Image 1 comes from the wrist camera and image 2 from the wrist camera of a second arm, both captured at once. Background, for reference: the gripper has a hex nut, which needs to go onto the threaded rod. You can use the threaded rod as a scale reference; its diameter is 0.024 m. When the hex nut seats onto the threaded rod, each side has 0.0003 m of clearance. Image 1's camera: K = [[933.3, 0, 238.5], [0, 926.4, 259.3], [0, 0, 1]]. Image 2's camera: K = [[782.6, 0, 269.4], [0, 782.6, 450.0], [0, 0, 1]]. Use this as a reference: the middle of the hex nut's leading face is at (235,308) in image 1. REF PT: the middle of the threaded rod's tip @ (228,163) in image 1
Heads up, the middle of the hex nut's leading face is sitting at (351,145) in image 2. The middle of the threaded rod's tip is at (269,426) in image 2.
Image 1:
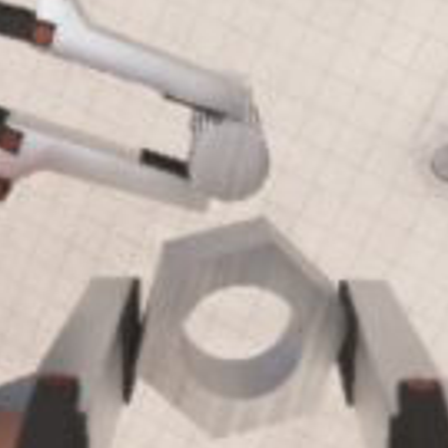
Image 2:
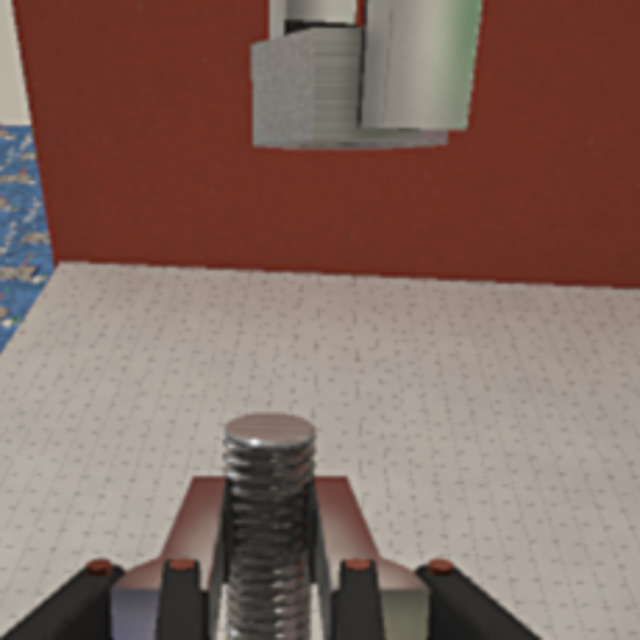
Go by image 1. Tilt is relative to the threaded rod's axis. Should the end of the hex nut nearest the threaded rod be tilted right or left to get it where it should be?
right
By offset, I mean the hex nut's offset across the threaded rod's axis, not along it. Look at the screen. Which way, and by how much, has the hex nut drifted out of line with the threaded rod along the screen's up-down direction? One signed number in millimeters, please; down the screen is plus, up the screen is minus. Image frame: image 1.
+19.3 mm
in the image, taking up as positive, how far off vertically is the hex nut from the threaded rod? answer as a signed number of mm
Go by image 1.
-19.3 mm
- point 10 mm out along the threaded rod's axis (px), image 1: (229,170)
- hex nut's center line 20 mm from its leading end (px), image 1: (242,343)
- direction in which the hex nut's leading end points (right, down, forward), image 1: [-0.07, -0.30, 0.95]
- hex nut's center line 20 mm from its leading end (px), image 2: (353,47)
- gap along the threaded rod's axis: 65.2 mm
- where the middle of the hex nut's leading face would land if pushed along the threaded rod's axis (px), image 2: (340,418)
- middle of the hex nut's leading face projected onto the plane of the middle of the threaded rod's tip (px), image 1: (229,229)
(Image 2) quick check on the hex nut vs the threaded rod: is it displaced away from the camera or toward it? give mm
away from the camera, 7.7 mm
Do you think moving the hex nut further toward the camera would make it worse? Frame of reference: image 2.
No
